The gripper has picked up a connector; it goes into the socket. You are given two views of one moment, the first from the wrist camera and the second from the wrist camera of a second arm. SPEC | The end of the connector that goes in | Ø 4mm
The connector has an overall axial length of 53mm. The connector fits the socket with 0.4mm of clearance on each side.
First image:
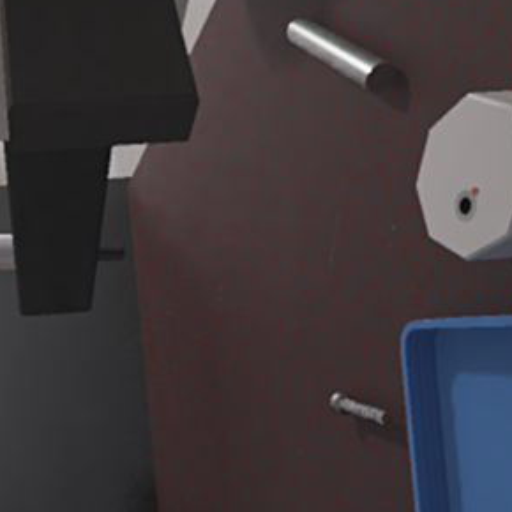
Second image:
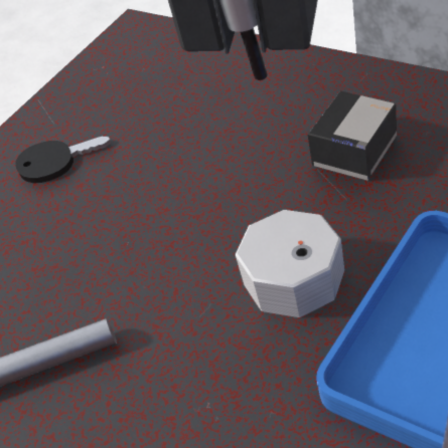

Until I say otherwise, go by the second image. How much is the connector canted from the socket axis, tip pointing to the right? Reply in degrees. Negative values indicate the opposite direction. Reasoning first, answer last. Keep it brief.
Tip at (261, 77)
20 mm back along its center line: (242, 15)
If it were straight, that would be at (249, 14)
The difference has a component of 6.7 px to the left
At about 3.69 px/mm, that's 6.7 / 3.69 = 1.8 mm
Its tail end leans asin(1.8 / 20) = 5° that way, so its tip points to the right
Final answer: 5

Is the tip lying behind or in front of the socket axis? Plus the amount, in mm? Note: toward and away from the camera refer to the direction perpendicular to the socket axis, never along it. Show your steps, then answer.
The second image: tip at (261, 77), socket at (301, 252)
The first image: tip at (123, 252), socket at (465, 205)
Let g be the gap along the axis, d the offset away from the second image's camera, and s the offset to the right in the second image
s ≈ -2.3 mm
In the second image it looks 52.6 mm out along the axis: 0.67 g + 0.74 d = 52.6
In the first image it looks 78.0 mm out along the axis: 0.81 g - 0.39 d - 0.43 s = 78.0
Solving: g = 90.0 mm, d = -10.4 mm
Final answer: in front, 10.4 mm
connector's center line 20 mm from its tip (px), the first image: (50, 252)
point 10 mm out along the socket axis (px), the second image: (298, 235)
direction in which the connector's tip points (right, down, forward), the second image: [0.15, 0.61, 0.78]
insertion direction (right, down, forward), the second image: [0.06, 0.61, 0.79]
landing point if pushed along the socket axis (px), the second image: (299, 273)
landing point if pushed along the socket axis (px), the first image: (443, 230)

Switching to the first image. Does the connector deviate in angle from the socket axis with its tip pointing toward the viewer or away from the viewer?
toward

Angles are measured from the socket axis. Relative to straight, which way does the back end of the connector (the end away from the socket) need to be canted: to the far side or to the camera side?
Camera side

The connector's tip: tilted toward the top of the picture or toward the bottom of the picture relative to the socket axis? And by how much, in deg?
down, 5°
